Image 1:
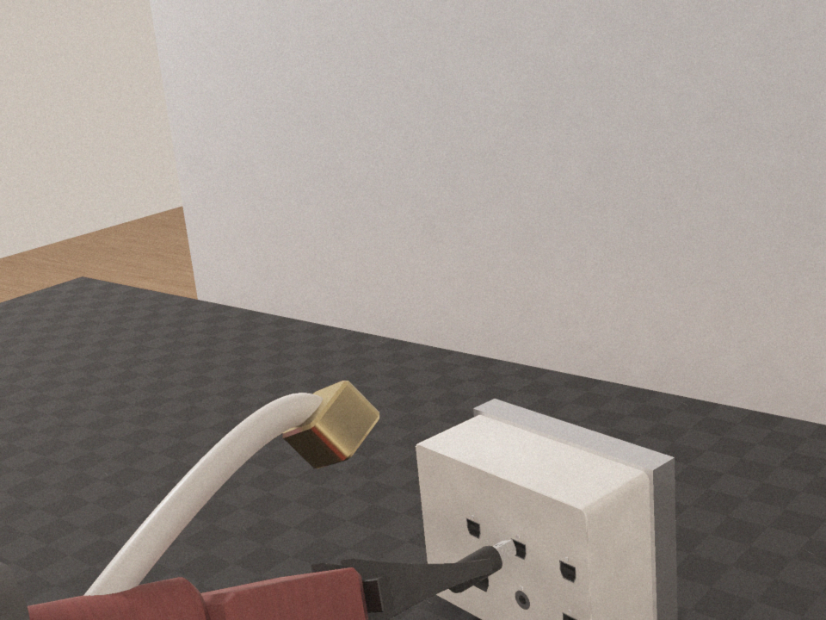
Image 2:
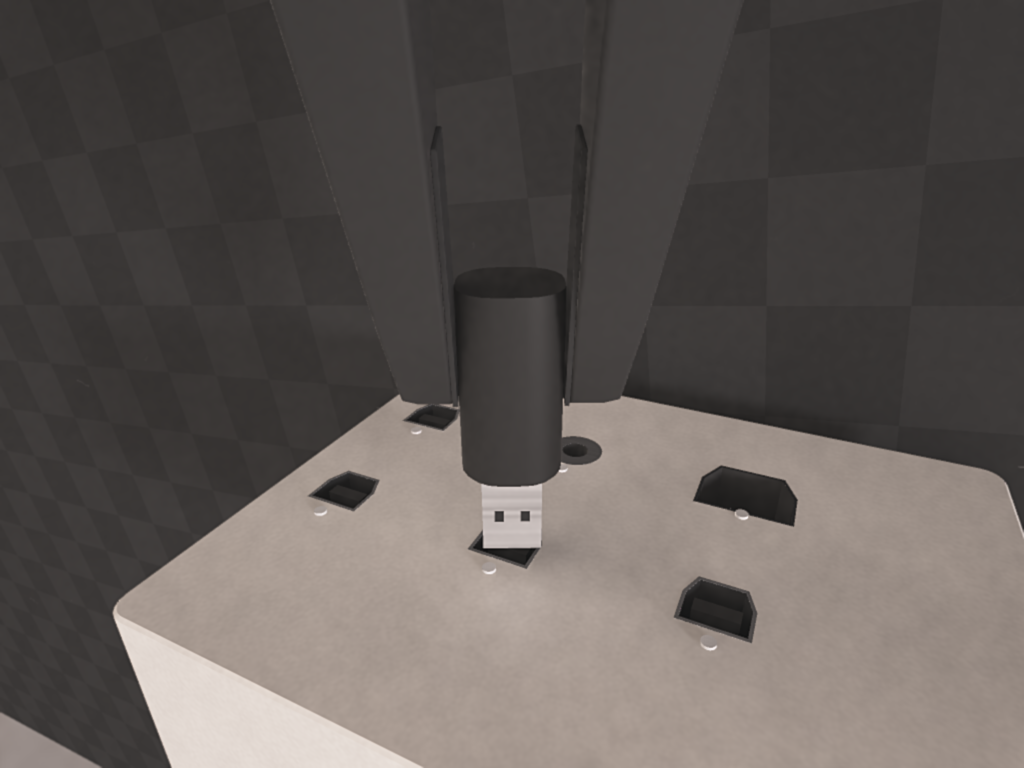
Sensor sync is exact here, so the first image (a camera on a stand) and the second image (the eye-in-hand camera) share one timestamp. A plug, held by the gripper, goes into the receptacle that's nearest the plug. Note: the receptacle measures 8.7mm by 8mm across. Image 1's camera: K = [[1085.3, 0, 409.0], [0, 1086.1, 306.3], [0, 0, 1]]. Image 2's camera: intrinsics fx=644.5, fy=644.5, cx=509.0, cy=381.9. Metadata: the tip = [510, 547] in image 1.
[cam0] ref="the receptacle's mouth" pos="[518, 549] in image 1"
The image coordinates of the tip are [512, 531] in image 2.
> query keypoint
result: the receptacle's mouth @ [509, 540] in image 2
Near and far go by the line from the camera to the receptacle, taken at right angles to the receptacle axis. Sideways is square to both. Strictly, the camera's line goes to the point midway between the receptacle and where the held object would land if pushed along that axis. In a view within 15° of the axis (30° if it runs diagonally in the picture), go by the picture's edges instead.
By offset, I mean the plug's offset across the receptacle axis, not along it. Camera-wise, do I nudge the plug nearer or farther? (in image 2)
farther
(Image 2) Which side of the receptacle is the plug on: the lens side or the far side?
the lens side
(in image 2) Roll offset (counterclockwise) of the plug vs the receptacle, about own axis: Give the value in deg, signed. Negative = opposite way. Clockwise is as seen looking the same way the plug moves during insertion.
26.0
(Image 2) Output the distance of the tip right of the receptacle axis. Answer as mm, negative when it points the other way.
0.4
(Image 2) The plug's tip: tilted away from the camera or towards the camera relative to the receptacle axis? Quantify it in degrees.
0.0 degrees
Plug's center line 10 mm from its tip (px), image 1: [495, 555]
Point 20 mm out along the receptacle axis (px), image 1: [489, 566]
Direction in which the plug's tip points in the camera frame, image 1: [0.75, -0.27, 0.61]
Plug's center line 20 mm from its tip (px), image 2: [511, 410]
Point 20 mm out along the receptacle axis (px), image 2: [508, 426]
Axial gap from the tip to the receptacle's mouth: 4.1 mm
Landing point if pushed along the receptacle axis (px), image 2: [512, 553]
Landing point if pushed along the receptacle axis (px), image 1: [516, 543]
